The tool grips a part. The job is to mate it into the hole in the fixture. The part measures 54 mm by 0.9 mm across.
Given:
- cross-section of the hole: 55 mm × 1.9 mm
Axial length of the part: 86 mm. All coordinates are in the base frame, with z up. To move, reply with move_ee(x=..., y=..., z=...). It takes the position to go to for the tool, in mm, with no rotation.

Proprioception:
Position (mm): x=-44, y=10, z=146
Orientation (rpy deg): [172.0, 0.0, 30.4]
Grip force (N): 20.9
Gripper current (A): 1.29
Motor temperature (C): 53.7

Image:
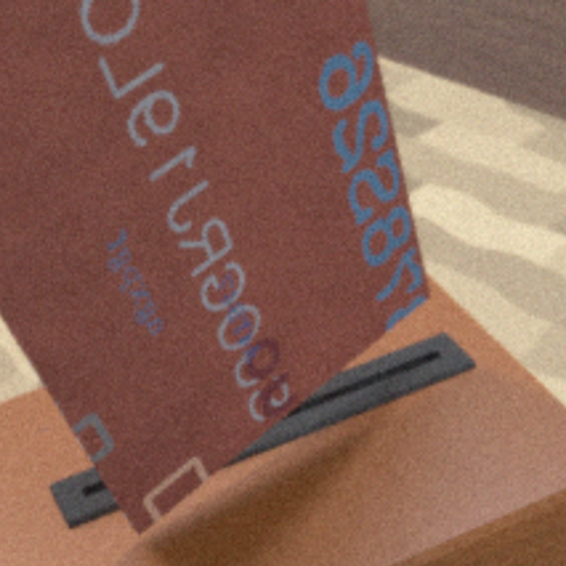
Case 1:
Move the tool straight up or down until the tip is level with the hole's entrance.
move_ee(x=-44, y=10, z=142)
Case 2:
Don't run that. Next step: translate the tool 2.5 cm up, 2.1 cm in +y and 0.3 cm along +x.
move_ee(x=-41, y=31, z=171)
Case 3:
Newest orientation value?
[172.0, 0.0, 30.4]
